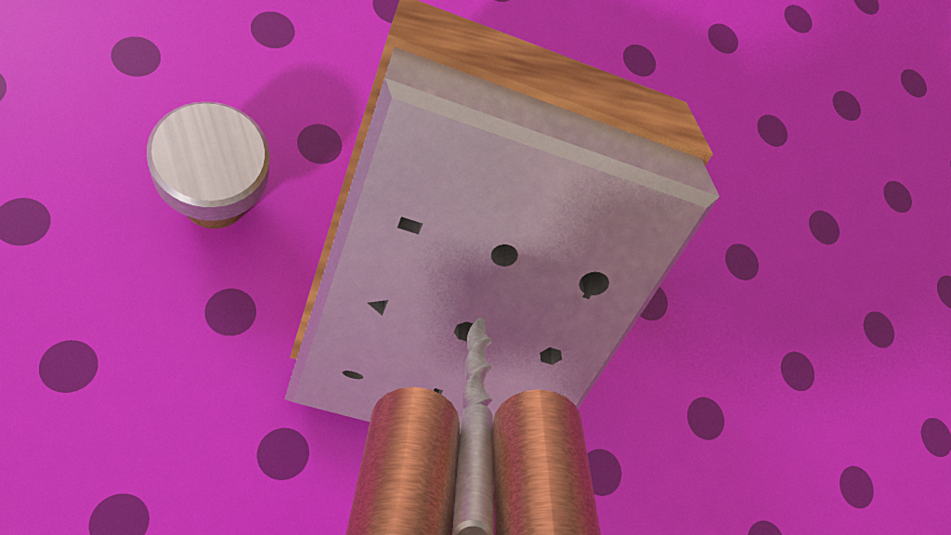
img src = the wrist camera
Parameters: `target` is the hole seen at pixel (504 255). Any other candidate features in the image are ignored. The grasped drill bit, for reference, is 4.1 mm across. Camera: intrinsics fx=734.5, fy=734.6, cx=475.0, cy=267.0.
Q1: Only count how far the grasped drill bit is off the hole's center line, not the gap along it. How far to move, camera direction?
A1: 8.8 mm toward the camera.
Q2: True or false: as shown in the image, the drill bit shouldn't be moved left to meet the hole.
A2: True
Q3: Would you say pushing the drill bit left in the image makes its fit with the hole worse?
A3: Yes
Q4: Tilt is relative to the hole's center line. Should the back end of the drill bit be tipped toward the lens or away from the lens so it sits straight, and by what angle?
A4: Away from the lens, 19°
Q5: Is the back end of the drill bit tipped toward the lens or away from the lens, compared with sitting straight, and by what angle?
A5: Toward the lens, 19°
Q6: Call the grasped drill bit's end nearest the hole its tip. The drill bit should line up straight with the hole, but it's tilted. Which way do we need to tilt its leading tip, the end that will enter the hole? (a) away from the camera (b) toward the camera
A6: b
